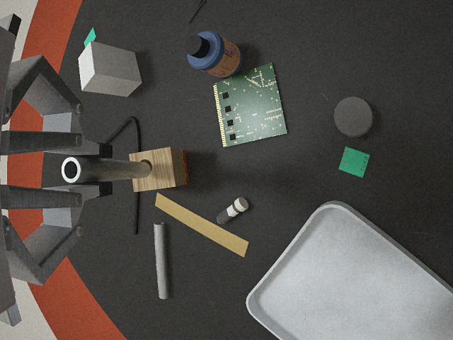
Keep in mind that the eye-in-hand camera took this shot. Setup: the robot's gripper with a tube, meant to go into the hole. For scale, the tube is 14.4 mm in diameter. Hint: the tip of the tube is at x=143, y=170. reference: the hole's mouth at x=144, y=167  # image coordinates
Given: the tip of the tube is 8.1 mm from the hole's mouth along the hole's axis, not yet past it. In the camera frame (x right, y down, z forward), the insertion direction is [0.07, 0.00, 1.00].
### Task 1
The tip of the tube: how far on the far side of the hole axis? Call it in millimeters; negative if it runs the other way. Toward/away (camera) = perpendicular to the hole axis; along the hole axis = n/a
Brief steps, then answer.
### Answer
Leading end at x=143, y=170, hole at x=144, y=167
Gap along the axis ≈ 8.1 mm
Pushed straight in, it lands at x=146, y=170
Its miss has a component of 1.7 px closer to the camera
Scale that way ≈ 0.97 px/mm
Offset = 1.7 / 0.97 = 1.8 mm
Answer: -1.8

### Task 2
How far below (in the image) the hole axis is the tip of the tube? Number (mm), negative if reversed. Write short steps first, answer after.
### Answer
Leading end at x=143, y=170, hole at x=144, y=167
Gap along the axis ≈ 8.1 mm
Pushed straight in, it lands at x=146, y=170
Its miss has a component of 2.9 px down in the image
Scale that way ≈ 1.07 px/mm
Offset = 2.9 / 1.07 = 2.7 mm
Answer: +2.7

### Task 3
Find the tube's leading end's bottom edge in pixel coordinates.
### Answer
x=143, y=177

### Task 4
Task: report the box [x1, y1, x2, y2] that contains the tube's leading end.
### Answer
[136, 162, 150, 177]

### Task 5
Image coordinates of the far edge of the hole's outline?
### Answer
x=137, y=167

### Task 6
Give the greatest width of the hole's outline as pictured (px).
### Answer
16 px

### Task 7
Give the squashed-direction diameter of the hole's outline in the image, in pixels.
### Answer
14 px

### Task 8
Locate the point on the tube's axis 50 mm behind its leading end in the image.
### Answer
x=118, y=170

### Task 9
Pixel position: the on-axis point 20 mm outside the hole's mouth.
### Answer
x=136, y=166

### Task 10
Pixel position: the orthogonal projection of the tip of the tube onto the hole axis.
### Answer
x=141, y=167

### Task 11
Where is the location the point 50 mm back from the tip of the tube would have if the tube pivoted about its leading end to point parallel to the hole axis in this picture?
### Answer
x=118, y=170
